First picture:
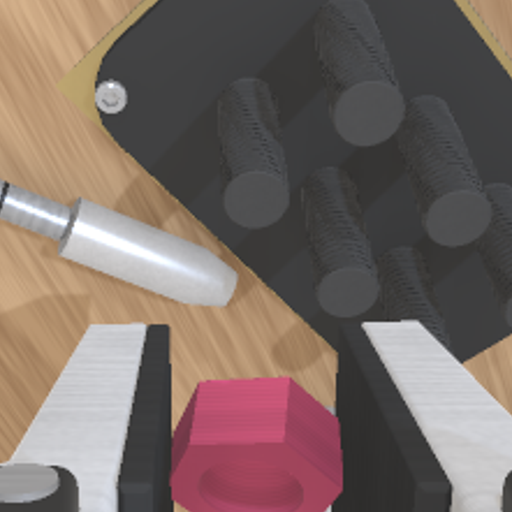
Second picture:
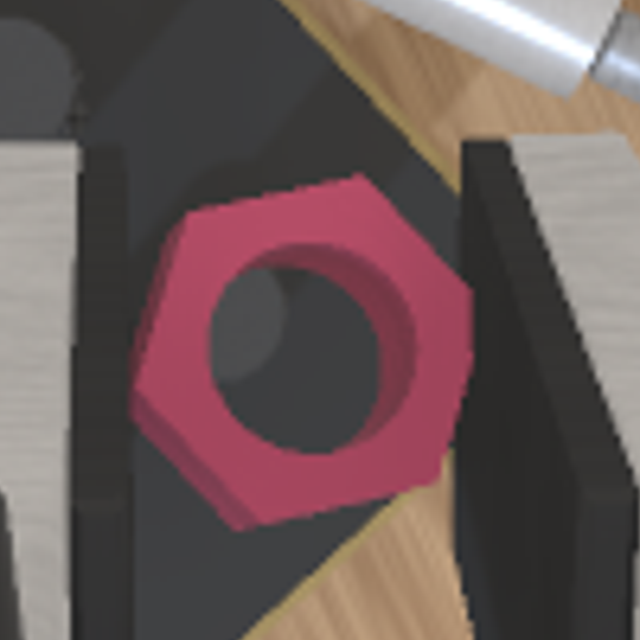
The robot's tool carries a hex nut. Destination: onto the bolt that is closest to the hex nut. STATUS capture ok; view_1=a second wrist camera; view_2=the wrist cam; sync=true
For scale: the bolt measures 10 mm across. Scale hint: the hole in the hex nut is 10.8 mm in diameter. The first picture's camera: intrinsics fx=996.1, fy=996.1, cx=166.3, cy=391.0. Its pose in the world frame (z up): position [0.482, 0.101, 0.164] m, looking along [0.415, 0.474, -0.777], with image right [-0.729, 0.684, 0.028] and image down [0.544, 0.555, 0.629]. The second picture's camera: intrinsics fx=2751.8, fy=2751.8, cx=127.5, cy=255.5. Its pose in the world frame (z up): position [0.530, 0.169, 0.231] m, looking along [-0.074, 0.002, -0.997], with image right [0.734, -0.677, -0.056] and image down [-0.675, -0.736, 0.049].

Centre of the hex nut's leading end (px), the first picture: (257, 425)
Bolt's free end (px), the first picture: (255, 201)
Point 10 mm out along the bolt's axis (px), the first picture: (258, 239)
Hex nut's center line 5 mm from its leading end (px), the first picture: (253, 463)
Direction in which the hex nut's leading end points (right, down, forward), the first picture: [0.15, -0.76, 0.63]
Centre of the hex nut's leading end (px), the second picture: (283, 365)
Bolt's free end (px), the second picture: (220, 313)
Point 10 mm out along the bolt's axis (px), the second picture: (224, 316)
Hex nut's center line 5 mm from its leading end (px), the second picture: (300, 355)
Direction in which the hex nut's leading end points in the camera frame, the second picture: [-0.12, 0.15, 0.98]
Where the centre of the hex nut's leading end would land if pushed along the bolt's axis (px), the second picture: (247, 337)
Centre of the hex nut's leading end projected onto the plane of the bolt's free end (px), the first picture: (242, 191)

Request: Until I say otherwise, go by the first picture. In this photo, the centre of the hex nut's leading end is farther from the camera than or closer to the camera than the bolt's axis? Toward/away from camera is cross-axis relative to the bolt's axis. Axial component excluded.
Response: Closer

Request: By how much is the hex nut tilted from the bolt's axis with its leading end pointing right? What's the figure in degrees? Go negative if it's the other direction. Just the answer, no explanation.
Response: 8

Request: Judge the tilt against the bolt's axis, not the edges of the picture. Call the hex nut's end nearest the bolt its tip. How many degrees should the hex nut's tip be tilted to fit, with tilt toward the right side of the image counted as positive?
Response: -8°

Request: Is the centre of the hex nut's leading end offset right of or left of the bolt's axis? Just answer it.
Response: Left

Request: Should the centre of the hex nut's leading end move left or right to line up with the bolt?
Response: Right

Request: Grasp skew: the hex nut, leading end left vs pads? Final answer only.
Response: No

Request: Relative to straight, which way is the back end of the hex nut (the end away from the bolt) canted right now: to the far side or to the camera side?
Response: Far side

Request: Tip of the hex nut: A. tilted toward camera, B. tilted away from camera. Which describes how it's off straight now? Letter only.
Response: A
